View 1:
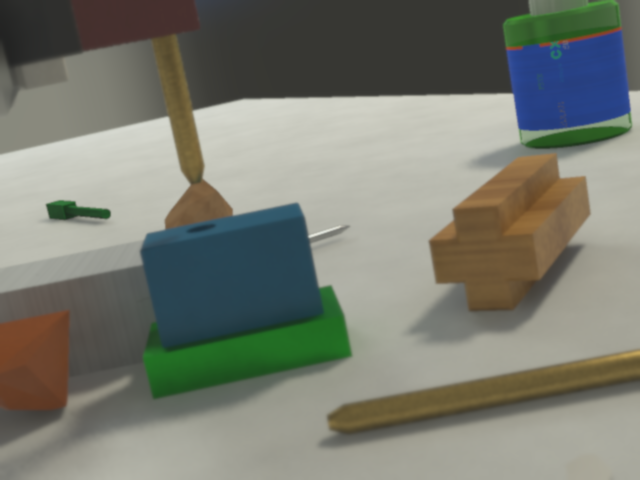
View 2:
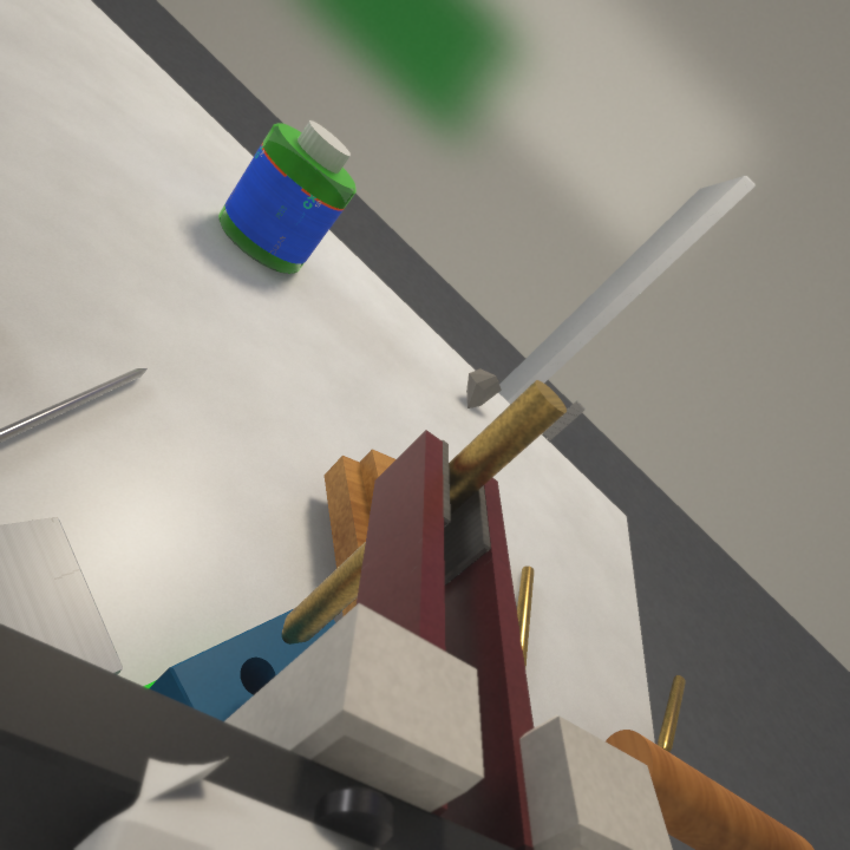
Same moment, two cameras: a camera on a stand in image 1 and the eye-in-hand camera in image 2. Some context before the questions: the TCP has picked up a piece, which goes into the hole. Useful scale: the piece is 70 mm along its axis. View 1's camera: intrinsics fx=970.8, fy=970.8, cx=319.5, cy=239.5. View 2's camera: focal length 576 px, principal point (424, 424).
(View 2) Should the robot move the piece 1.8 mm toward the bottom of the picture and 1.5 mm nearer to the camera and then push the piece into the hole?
Yes. It's already straight, so go ahead.
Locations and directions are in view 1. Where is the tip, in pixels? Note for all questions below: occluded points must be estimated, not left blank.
(196, 182)
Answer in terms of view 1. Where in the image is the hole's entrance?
(201, 228)
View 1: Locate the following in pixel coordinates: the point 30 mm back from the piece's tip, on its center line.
(170, 67)
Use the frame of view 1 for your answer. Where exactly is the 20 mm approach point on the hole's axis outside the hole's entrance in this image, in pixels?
(184, 153)
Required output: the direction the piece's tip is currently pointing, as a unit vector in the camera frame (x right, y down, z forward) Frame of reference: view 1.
[0.19, 0.96, 0.22]
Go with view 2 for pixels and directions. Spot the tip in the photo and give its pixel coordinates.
(288, 636)
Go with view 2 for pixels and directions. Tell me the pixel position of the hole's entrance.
(258, 676)
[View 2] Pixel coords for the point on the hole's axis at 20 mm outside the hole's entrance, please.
(314, 626)
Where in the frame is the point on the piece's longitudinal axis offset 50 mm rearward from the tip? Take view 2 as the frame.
(457, 481)
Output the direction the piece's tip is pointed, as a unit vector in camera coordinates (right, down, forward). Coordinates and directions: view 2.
[-0.64, 0.65, 0.41]
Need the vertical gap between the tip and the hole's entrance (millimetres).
11.7 mm
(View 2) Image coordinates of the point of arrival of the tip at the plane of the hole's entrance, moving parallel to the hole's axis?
(257, 664)
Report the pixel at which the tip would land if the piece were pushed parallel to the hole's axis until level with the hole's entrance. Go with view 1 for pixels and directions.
(205, 226)
